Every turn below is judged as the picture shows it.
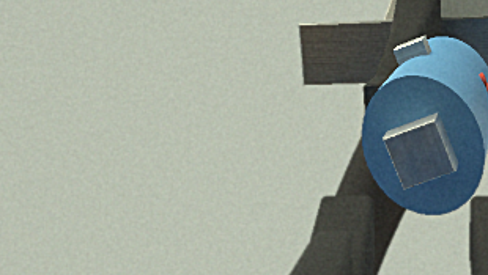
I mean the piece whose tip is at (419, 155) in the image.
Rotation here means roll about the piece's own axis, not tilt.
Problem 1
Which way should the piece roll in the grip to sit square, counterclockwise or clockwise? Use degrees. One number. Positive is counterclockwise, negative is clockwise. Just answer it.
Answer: -19
